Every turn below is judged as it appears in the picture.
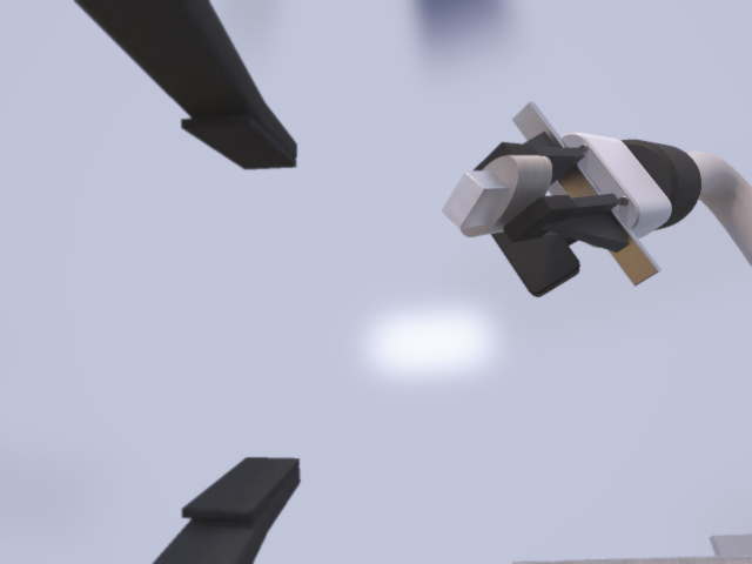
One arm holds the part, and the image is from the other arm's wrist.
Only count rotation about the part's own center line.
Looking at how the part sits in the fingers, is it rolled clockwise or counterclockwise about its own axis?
counterclockwise
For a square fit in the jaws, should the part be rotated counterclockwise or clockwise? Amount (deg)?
clockwise, 14°
